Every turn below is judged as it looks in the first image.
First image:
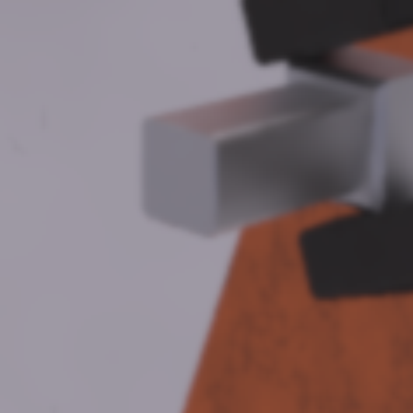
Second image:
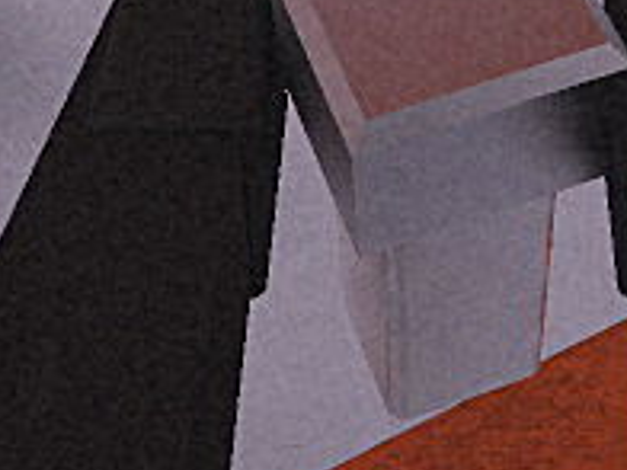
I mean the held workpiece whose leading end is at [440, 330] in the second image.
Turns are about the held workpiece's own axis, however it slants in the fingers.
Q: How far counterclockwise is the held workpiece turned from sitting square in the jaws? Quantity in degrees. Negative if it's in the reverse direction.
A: -21

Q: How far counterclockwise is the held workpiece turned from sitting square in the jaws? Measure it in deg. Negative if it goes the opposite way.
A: -21
